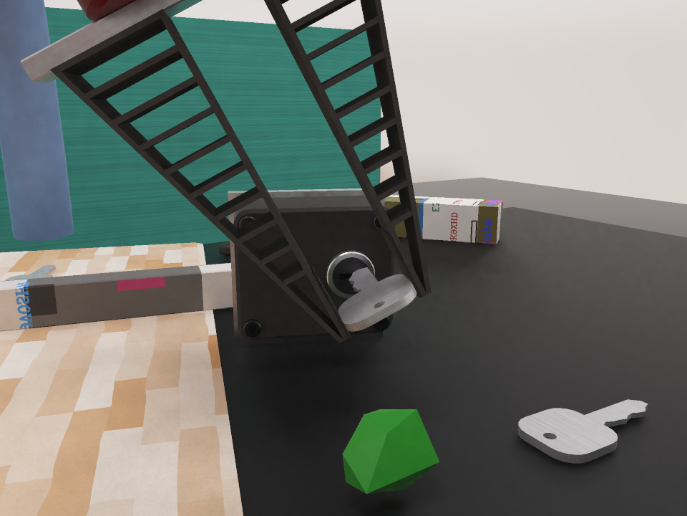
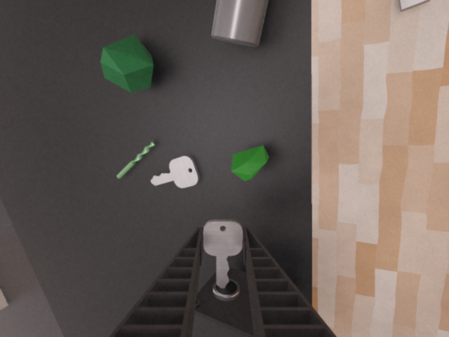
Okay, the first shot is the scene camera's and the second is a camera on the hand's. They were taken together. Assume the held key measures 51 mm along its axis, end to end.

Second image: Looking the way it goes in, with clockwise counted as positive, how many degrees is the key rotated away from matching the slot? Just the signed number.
-28
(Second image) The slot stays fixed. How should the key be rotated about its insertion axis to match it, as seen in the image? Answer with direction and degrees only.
clockwise 28 degrees
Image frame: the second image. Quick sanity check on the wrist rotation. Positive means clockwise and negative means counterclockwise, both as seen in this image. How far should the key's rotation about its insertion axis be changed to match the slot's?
28°
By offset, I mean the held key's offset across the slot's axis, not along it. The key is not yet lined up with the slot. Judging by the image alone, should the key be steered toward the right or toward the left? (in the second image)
Toward the right
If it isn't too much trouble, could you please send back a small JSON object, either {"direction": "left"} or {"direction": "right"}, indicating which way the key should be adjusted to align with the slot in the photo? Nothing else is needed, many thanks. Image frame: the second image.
{"direction": "right"}
